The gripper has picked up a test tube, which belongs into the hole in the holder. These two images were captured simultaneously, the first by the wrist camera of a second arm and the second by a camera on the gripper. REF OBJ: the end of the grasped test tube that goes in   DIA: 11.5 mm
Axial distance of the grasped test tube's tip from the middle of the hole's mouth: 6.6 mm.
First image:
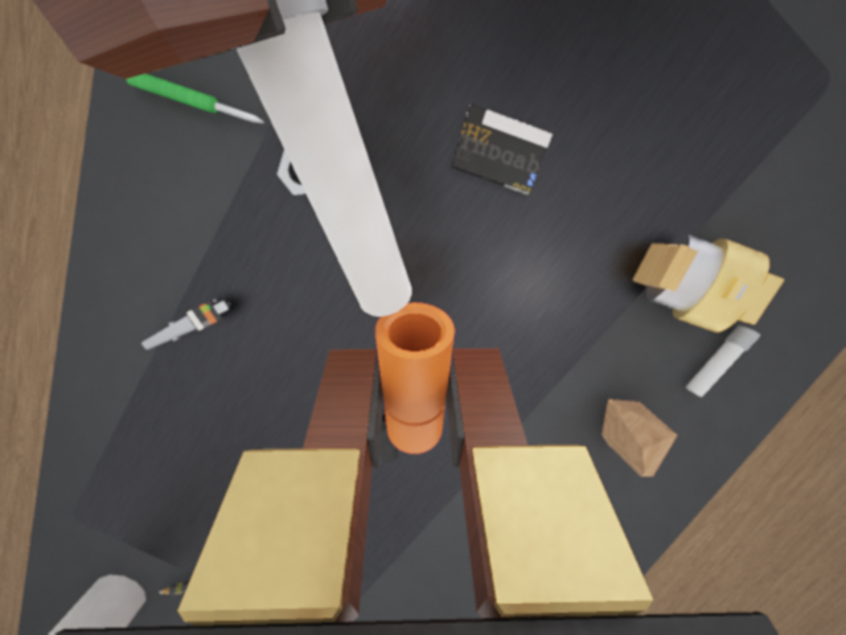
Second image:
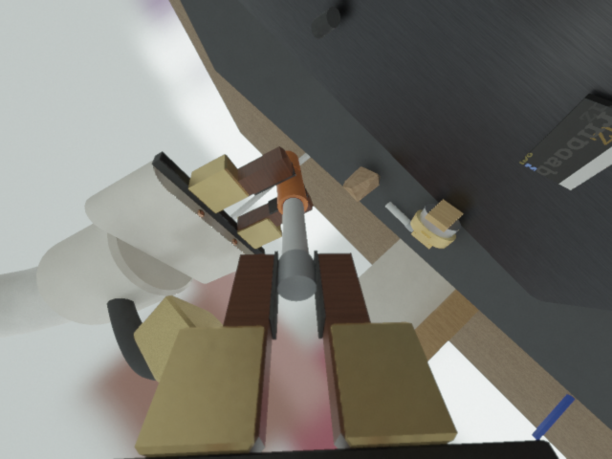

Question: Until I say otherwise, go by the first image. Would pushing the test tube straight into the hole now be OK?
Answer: No. Swing the test tube's back end 15° right and 3° closer to the camera, pivoting on its tip. Move the test tube 6 mm right and 3 mm closer to the camera. Then guide it straight in.
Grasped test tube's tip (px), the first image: (387, 300)
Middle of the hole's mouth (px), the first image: (414, 328)
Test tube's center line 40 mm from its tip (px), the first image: (297, 78)
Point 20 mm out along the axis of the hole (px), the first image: (414, 252)
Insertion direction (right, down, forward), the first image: [-0.01, 0.71, 0.71]
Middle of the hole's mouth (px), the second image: (292, 206)
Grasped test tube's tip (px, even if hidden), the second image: (293, 206)
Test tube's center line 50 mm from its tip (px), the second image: (296, 270)
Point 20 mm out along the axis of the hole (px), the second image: (296, 231)
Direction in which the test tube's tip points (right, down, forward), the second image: [-0.05, -0.60, 0.80]
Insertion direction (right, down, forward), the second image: [-0.13, -0.78, 0.62]
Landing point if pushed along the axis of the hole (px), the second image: (292, 198)
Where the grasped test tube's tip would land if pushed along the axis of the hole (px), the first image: (389, 321)
